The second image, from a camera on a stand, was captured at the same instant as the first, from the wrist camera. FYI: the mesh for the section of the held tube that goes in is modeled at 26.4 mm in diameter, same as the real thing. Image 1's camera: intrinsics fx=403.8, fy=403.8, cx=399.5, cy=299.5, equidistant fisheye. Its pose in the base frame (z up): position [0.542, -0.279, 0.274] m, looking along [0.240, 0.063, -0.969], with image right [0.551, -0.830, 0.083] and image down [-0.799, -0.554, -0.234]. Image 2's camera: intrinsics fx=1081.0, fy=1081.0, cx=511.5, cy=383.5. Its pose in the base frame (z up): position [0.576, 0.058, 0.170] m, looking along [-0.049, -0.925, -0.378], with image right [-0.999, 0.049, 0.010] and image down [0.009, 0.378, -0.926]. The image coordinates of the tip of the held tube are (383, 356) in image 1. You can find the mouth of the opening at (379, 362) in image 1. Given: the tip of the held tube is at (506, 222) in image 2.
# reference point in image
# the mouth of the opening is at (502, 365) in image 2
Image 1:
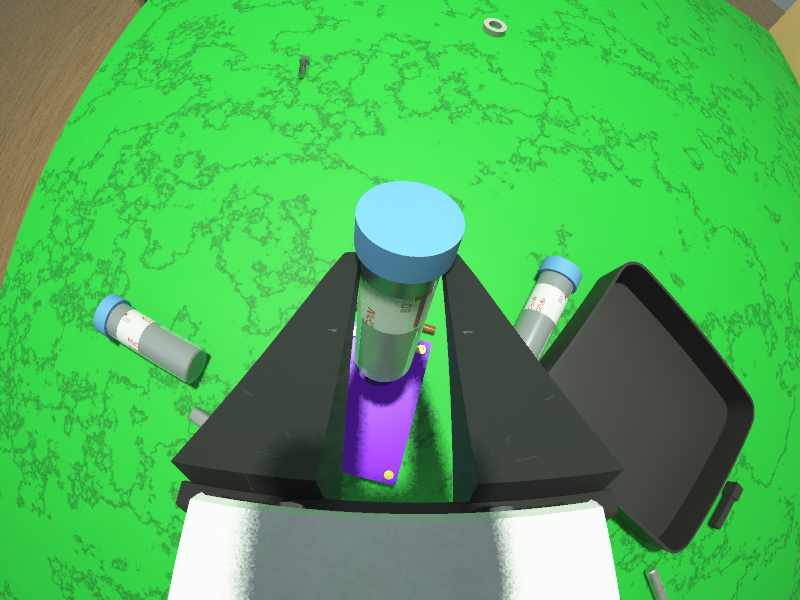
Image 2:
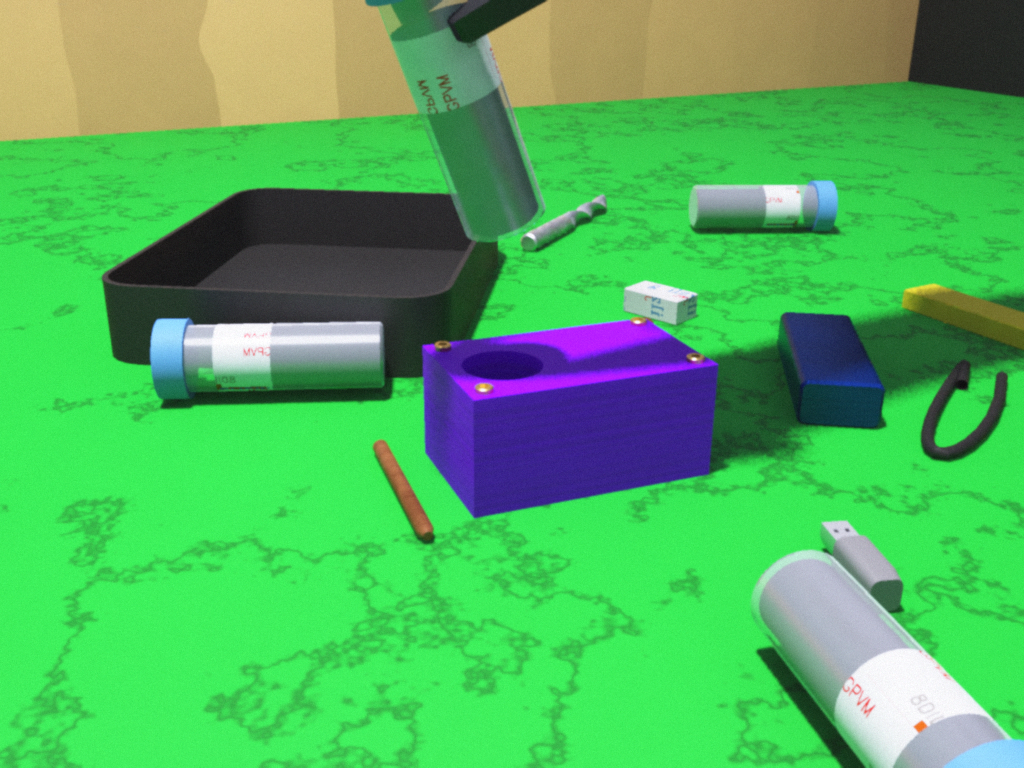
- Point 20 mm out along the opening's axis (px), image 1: (381, 359)
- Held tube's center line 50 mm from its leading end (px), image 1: (395, 292)
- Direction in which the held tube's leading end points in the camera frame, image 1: [-0.12, 0.57, 0.81]
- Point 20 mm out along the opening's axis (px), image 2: (502, 307)
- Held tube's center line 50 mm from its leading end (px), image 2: (451, 71)
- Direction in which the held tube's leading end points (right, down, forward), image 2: [0.32, 0.79, 0.52]
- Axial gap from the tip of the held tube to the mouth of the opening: 47.8 mm
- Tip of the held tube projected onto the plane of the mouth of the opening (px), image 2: (505, 364)
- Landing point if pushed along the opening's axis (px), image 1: (379, 364)

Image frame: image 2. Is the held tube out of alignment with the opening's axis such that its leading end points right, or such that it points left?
Right

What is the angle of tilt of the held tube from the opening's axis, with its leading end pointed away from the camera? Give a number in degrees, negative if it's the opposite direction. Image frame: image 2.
+10.9

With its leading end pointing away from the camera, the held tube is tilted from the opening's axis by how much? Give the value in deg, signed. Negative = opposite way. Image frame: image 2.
+10.9
